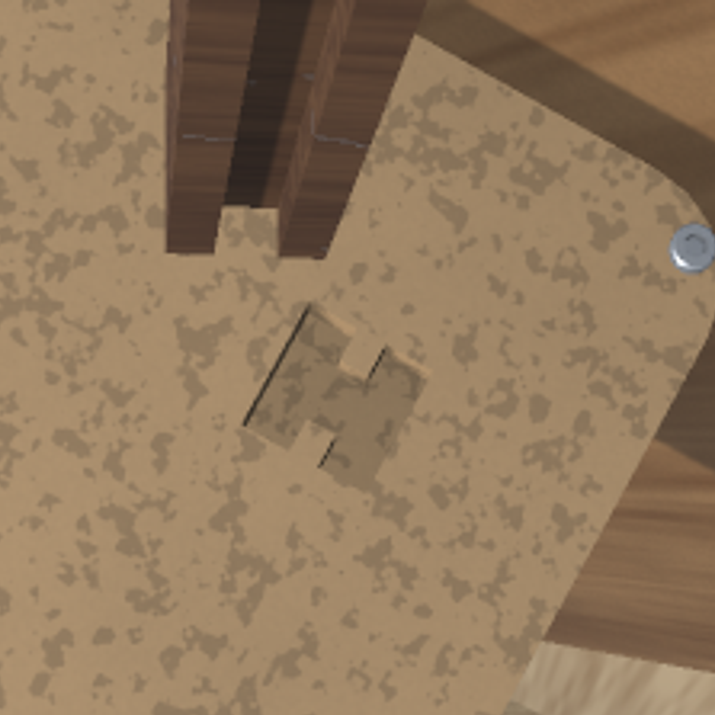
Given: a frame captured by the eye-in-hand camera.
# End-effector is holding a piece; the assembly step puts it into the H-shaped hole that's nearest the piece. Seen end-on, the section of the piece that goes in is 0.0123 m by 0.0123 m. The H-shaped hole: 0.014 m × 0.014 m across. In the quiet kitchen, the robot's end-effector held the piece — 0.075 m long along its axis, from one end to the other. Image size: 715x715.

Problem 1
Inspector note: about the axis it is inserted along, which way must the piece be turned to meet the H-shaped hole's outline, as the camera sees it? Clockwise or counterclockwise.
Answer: clockwise
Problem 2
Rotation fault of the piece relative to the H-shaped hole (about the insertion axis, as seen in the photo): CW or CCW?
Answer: CCW
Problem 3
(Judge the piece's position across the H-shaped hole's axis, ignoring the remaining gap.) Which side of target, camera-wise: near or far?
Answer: Far.
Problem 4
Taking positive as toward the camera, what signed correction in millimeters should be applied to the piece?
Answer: +5.1 mm
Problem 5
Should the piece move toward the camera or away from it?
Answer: toward
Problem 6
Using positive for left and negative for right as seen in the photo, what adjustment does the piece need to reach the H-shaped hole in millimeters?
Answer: -9.0 mm
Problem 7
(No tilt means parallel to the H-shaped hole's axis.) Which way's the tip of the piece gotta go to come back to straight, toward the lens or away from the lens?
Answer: Toward
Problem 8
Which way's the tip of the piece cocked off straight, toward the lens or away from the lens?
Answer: Away
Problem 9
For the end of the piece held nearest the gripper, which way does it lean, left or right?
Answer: right
